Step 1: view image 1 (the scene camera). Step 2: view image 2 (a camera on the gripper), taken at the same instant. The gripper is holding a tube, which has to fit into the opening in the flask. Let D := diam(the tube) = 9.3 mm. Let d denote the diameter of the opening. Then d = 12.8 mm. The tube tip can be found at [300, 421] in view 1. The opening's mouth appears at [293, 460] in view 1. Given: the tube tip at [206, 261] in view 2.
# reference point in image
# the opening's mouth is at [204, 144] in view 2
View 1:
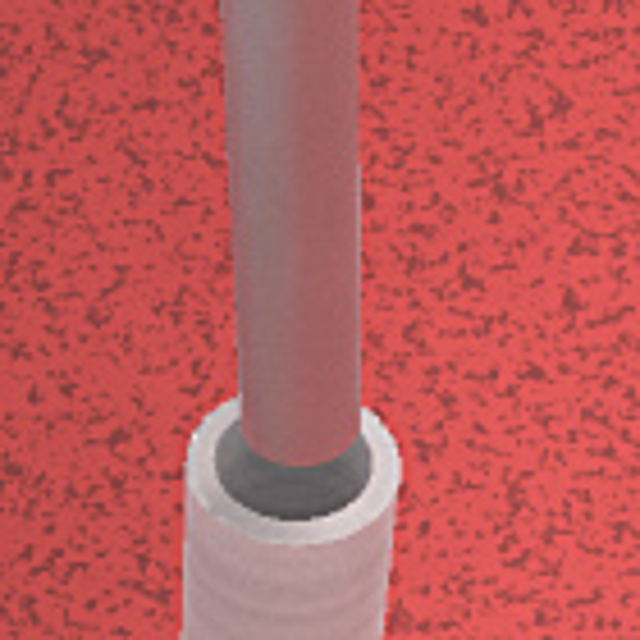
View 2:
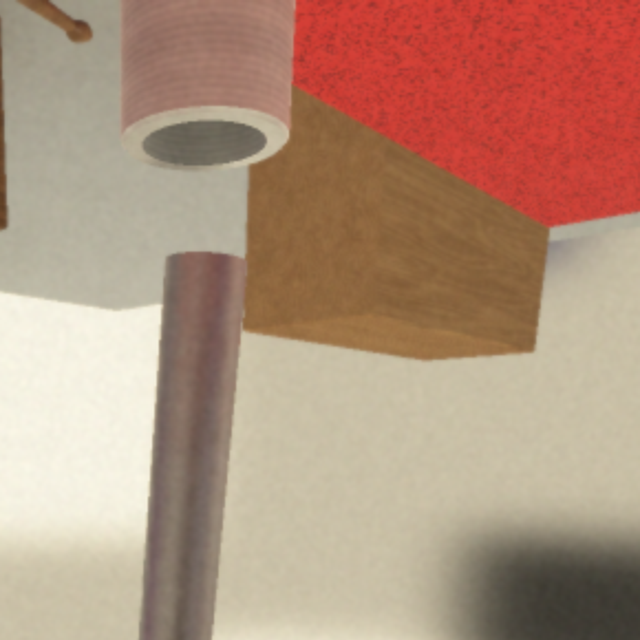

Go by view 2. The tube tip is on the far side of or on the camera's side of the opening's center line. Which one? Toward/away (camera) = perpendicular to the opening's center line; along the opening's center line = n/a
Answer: far side

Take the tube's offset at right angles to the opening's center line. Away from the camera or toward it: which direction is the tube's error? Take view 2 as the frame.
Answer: Away from the camera.

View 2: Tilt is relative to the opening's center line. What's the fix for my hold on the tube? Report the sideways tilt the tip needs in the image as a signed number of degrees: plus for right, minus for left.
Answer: -4°
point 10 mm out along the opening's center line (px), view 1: [298, 374]
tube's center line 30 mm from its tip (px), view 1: [292, 125]
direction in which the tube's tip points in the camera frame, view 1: [0.09, 0.61, 0.79]
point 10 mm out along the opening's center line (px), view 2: [201, 251]
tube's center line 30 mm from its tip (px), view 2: [184, 529]
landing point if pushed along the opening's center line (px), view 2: [208, 160]
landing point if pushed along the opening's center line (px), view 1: [294, 507]
